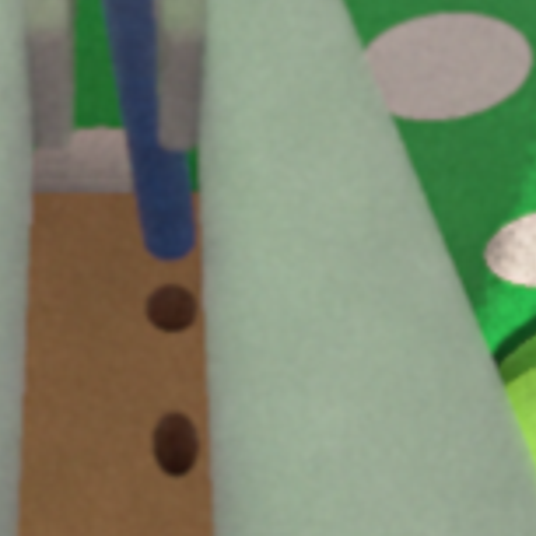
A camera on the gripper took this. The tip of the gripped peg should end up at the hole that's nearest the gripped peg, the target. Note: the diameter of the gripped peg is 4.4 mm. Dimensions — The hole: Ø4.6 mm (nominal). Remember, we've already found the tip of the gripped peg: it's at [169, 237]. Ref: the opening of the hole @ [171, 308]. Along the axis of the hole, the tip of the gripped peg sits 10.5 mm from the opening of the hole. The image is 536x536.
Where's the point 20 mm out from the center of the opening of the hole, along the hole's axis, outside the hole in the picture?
[178, 177]
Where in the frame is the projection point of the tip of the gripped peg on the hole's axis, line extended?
[175, 243]
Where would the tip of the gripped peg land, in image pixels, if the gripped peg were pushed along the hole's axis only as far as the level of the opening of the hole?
[166, 302]
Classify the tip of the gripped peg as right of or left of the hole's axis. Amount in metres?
0.0005 m left
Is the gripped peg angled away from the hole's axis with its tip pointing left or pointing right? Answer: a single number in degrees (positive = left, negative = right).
-6
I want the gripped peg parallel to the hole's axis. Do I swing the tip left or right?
Left
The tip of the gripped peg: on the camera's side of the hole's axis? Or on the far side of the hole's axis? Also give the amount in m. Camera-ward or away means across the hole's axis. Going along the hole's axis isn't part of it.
0.0005 m to the far side
